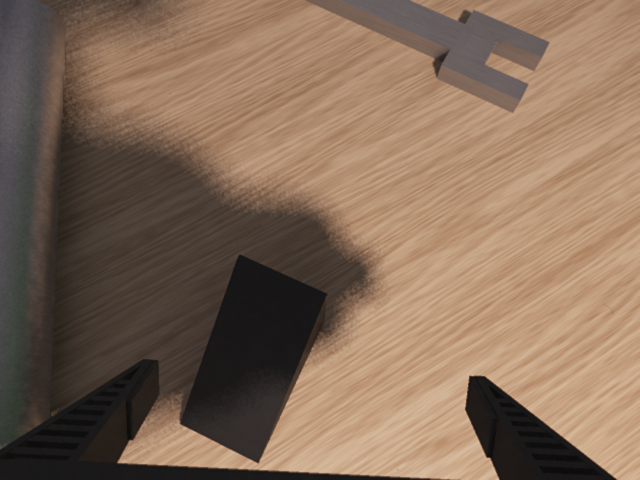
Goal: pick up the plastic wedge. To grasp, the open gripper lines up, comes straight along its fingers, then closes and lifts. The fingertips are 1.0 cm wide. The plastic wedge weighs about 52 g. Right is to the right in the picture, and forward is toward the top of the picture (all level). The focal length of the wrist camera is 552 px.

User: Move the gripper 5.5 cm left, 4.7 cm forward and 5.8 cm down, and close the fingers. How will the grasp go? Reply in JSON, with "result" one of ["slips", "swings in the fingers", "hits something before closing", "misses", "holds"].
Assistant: {"result": "hits something before closing"}
